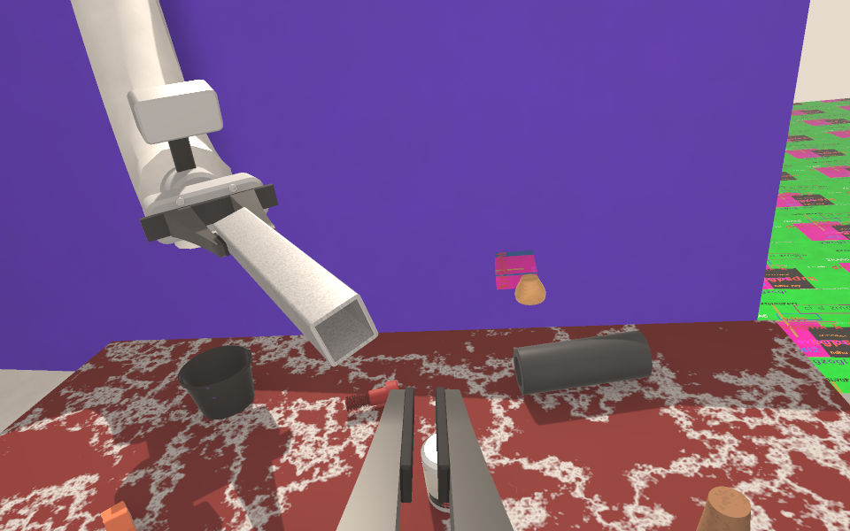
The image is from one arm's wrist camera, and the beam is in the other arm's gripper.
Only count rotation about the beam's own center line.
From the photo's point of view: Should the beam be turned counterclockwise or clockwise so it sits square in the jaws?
Clockwise
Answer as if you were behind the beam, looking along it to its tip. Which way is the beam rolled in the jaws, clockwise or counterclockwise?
Clockwise
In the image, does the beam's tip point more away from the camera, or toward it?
Toward
